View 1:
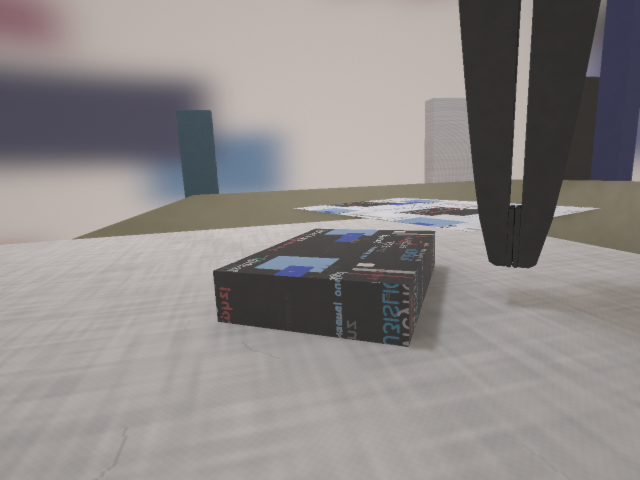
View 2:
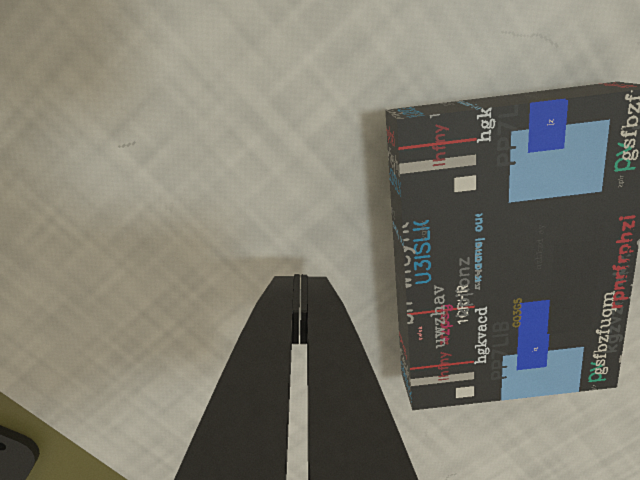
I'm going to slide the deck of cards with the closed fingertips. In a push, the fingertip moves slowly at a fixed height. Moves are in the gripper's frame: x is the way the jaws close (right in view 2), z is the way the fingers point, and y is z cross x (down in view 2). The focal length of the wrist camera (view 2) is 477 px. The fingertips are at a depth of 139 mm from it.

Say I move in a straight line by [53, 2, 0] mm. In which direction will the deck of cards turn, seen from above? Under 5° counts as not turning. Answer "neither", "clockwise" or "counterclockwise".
counterclockwise
